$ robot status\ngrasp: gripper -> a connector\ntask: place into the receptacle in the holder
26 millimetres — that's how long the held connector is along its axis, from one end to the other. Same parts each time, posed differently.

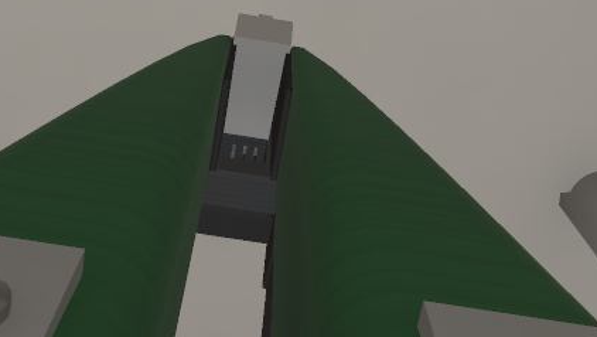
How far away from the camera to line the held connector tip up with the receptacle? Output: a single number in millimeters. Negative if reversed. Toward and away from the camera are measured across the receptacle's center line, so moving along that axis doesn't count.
0

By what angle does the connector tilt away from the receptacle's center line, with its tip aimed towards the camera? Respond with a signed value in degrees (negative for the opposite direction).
0

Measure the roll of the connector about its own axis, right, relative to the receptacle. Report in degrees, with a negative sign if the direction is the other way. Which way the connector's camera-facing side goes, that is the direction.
0

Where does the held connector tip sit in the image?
(247, 125)

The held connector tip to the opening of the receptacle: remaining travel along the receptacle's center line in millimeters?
6 mm

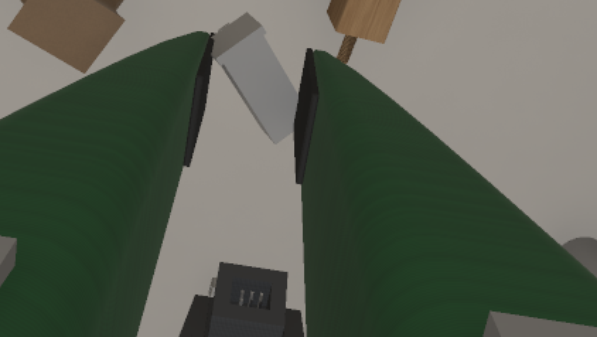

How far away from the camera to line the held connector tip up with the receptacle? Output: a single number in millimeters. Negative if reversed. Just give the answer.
-3

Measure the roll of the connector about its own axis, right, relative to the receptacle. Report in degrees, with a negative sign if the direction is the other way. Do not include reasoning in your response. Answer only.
31

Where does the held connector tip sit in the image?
(286, 124)

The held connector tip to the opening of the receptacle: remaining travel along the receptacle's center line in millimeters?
57 mm

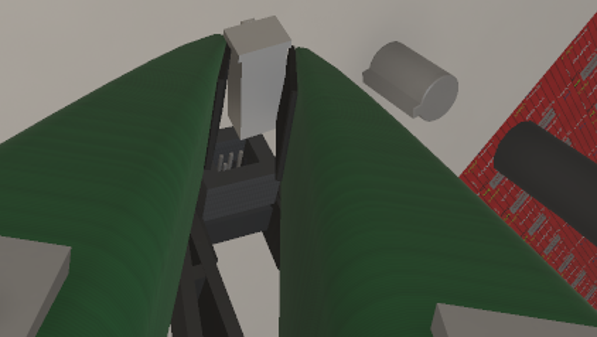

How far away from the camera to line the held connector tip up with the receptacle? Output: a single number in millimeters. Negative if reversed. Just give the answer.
0

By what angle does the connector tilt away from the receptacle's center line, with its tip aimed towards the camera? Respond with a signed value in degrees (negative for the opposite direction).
-5

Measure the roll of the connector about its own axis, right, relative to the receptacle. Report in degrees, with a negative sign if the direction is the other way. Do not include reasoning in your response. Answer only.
1

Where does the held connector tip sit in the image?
(254, 122)

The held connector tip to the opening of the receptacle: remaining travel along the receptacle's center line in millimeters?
12 mm

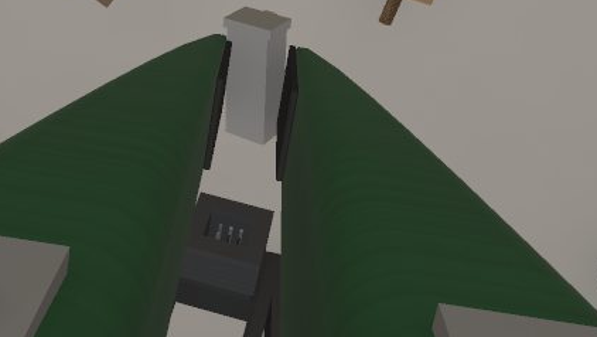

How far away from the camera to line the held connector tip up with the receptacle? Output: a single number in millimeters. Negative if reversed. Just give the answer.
-5

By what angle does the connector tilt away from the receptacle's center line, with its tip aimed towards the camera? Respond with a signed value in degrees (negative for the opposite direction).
14

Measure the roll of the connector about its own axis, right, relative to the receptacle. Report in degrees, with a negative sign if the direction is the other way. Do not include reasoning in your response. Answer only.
-22

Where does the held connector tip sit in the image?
(253, 131)

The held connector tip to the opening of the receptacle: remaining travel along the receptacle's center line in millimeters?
27 mm

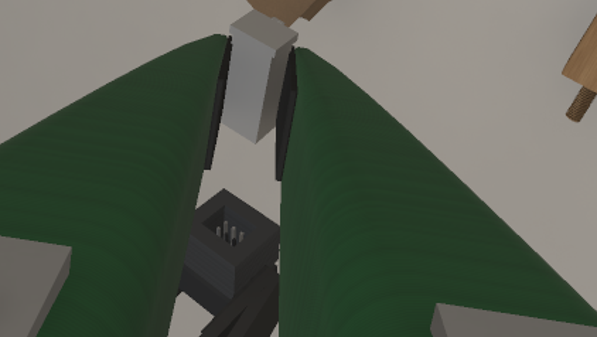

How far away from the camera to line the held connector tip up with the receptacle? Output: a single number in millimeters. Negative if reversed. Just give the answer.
-4

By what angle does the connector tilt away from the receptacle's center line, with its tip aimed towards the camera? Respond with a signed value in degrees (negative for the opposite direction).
-4

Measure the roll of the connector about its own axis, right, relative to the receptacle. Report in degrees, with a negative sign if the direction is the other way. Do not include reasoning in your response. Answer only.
5

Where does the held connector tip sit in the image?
(247, 125)

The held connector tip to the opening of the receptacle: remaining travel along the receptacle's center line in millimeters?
27 mm

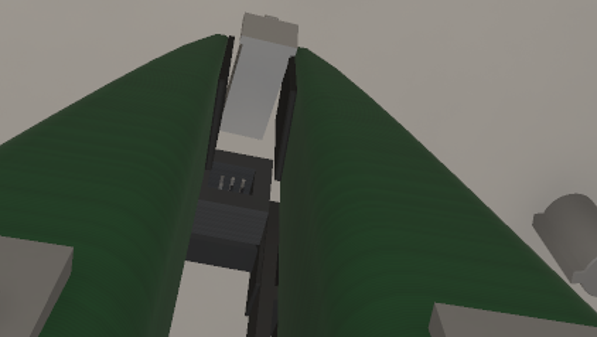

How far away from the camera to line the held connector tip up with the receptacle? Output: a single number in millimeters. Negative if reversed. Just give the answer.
-1

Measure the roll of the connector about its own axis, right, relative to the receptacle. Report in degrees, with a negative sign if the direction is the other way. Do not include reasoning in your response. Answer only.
1

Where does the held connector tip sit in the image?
(241, 124)

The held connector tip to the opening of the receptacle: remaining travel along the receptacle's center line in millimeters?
16 mm

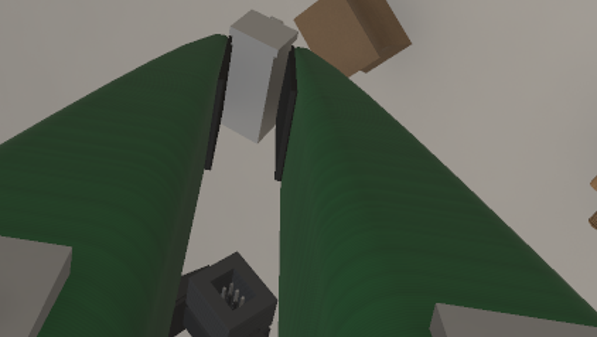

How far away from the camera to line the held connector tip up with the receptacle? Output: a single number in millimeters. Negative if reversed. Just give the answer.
1

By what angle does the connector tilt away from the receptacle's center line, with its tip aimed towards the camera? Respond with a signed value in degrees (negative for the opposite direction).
0

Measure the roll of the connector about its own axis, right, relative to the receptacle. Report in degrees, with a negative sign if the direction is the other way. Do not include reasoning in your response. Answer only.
20

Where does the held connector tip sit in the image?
(247, 125)

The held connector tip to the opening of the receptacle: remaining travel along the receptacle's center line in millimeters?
61 mm
